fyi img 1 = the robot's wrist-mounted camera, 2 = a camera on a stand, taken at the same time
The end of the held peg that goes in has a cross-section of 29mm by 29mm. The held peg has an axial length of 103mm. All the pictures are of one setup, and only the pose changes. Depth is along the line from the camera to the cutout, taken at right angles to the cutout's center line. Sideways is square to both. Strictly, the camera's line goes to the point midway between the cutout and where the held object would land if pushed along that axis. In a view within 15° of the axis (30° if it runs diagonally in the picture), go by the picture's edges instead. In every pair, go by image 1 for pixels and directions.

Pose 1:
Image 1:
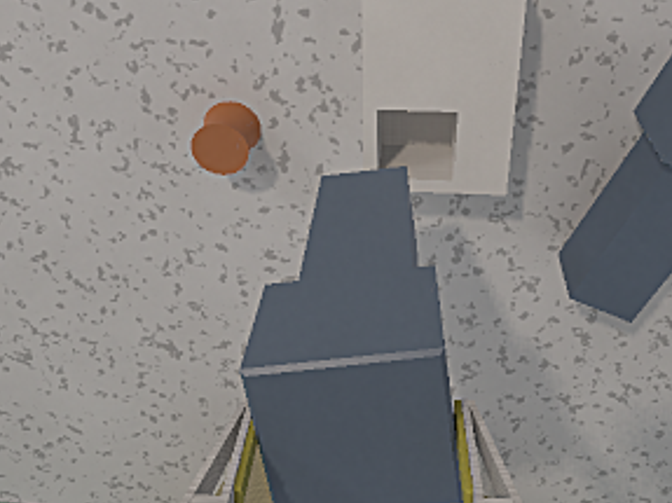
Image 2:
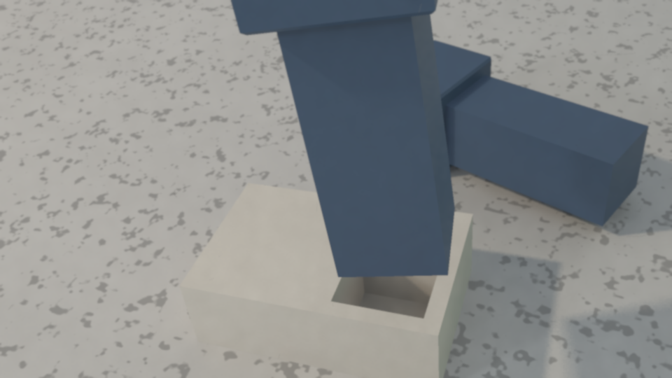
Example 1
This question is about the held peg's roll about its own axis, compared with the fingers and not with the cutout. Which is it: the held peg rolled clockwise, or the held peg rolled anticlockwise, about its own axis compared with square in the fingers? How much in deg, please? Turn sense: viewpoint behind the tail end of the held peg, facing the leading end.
Anticlockwise, 8 deg

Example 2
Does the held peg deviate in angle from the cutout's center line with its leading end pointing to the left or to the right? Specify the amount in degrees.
Left, 3 deg

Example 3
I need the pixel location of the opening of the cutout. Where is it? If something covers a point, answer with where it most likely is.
[416, 146]

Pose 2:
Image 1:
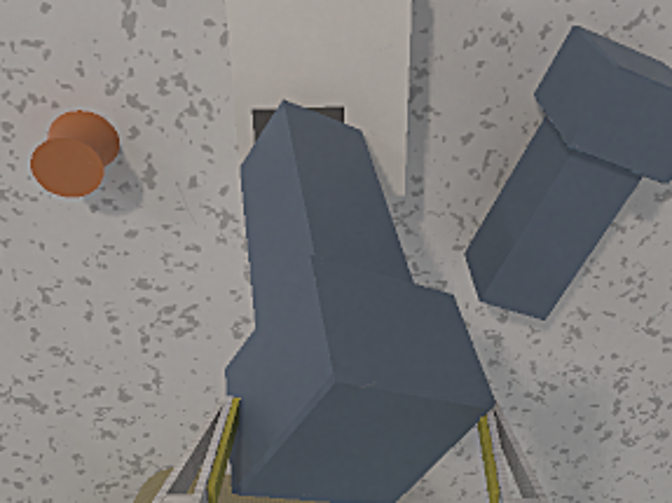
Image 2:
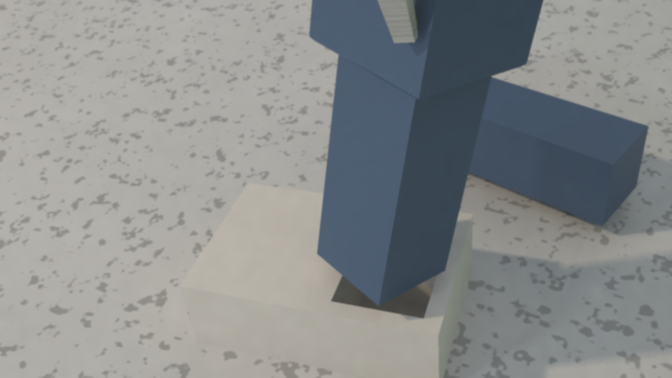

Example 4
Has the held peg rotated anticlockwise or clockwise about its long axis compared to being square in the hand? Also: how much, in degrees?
Clockwise, 33 deg

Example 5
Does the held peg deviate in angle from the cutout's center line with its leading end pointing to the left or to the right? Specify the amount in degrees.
Left, 9 deg

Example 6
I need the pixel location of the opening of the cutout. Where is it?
[300, 147]

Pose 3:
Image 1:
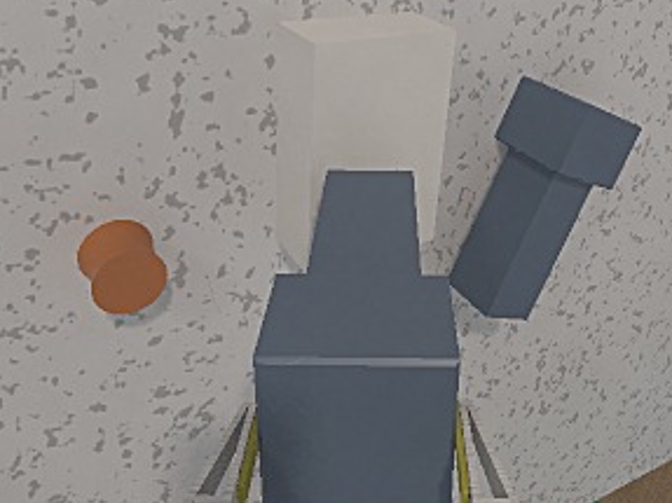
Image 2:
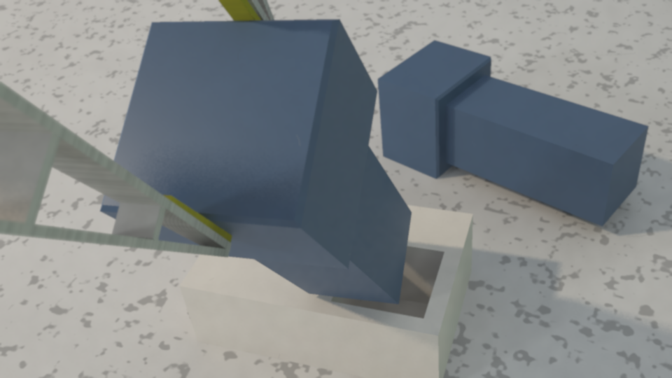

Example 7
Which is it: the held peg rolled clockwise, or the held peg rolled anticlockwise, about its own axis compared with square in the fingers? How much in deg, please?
0 deg

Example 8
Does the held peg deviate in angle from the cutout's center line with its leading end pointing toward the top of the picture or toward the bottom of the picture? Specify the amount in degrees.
Up, 22 deg

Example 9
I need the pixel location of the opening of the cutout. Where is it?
[359, 214]

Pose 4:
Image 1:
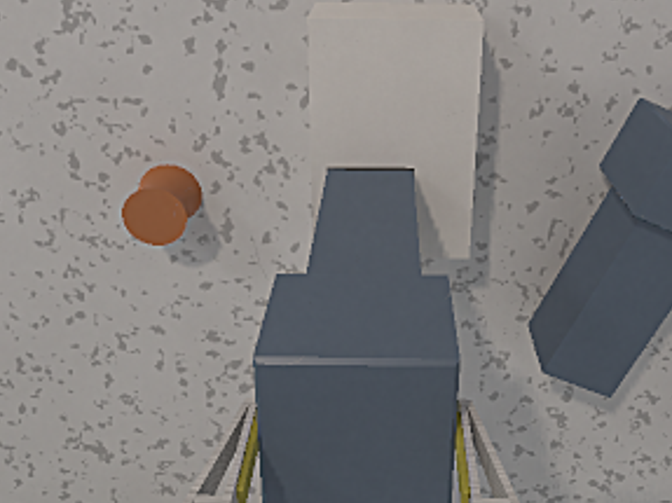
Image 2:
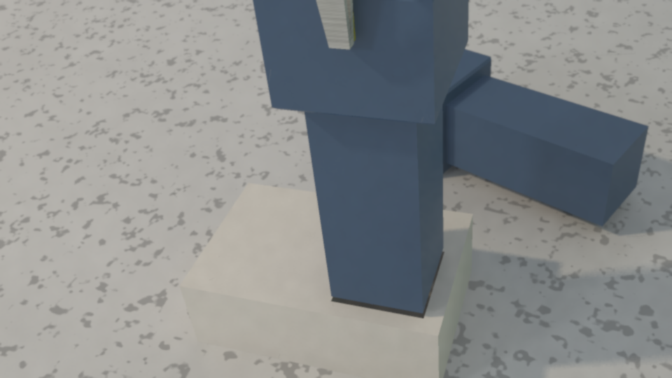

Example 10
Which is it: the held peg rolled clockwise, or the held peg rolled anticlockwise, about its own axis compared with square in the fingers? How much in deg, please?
0 deg

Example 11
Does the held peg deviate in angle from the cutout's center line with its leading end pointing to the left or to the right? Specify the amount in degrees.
0 deg

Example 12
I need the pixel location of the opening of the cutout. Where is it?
[370, 206]

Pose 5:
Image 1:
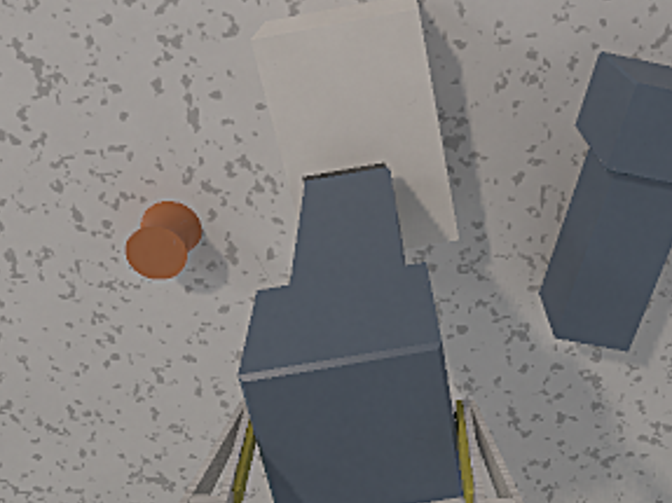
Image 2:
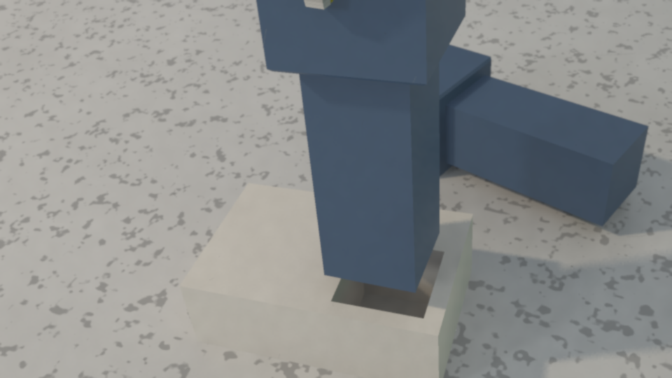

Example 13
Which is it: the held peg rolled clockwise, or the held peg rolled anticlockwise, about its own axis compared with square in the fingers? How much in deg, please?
Anticlockwise, 10 deg

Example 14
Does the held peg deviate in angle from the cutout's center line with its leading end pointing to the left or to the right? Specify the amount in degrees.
Left, 3 deg

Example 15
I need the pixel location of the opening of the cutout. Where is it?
[352, 206]
